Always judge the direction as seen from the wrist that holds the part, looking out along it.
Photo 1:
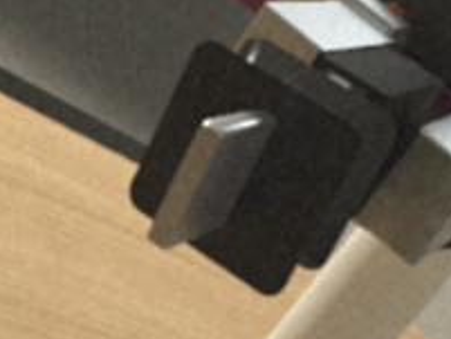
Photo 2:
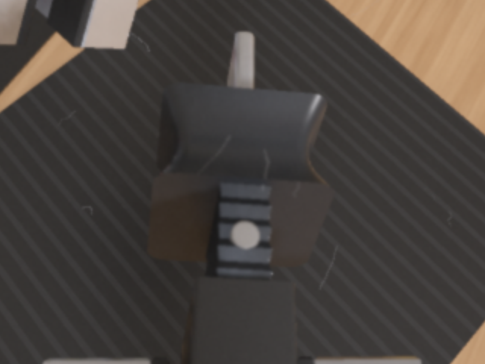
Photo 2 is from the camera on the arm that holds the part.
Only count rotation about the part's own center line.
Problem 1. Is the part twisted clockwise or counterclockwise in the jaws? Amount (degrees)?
8° clockwise

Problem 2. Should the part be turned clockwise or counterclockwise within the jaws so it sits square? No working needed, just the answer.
Counterclockwise
